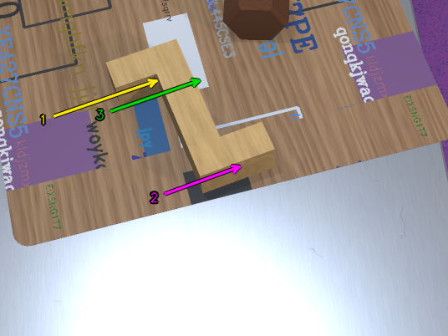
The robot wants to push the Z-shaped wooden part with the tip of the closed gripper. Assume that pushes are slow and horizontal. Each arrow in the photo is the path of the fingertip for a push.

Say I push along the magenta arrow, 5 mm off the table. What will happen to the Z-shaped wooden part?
It slides, and turns counterclockwise by about 25° (seen from above).
